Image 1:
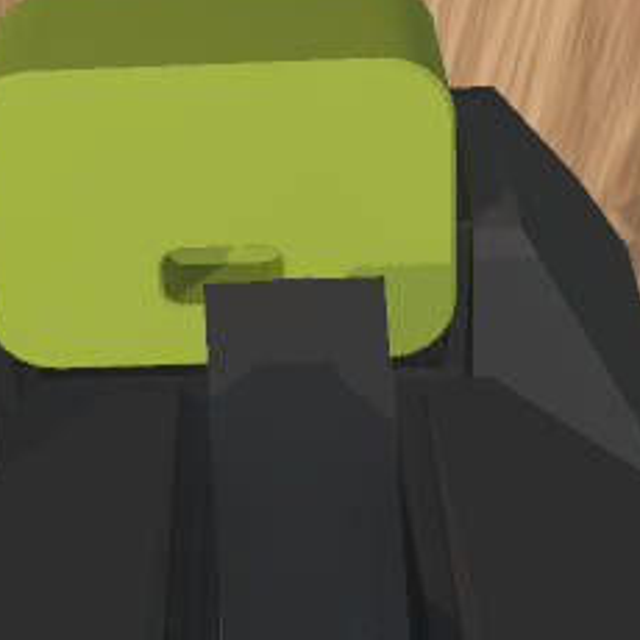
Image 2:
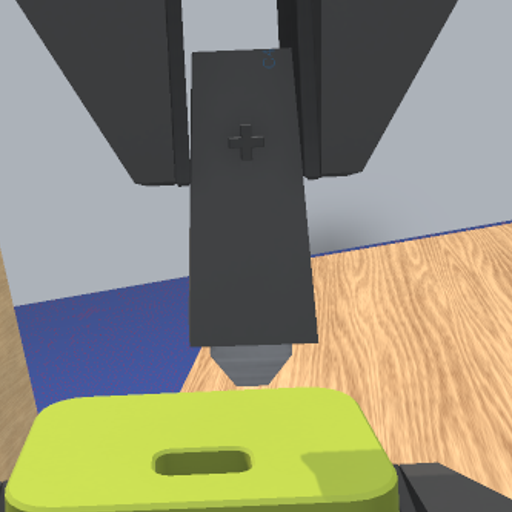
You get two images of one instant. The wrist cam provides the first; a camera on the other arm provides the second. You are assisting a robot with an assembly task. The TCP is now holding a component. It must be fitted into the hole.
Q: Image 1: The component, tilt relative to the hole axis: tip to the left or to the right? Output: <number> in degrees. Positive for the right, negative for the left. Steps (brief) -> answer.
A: Tip at (293, 287)
30 mm back along its center line: (310, 571)
If it were straight, that would be at (304, 572)
The difference has a component of 6.2 px to the right
At about 14.99 px/mm, that's 6.2 / 14.99 = 0.4 mm
Its tail end leans asin(0.4 / 30) = 1° that way, so its tip points to the left
Final answer: -1
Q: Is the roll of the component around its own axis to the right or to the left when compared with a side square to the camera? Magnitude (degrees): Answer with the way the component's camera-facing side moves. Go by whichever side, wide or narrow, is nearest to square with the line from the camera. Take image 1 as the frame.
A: Right, 1°
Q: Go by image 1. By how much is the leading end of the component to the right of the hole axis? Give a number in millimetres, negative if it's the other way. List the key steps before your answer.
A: Tip at (293, 287), hole at (223, 278)
Gap along the axis ≈ 7.2 mm
Pushed straight in, it lands at (291, 237)
Its miss has a component of 68.4 px to the right
Scale that way ≈ 11.05 px/mm
Offset = 68.4 / 11.05 = 6.2 mm
Final answer: +6.2
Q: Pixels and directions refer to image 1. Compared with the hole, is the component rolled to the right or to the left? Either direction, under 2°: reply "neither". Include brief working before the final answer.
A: Across its tip, its midline runs from (269, 288) to (316, 286)
Matched to the hole, that would run from (269, 288) to (316, 286)
So it's rolled about 0°
Final answer: neither
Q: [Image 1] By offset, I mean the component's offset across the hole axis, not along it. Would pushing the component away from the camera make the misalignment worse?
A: No
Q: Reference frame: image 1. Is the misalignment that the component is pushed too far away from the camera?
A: No
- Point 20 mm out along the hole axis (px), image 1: (218, 437)
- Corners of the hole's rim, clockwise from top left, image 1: (160, 252), (282, 247), (285, 304), (164, 308)
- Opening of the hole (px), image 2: (202, 460)
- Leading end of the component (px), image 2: (251, 383)
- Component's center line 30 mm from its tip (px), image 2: (242, 134)
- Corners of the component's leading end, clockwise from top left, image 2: (234, 380), (267, 379), (269, 385), (235, 386)
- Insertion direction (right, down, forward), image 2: [0.05, 1.00, 0.03]
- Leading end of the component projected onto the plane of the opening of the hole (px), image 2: (254, 442)
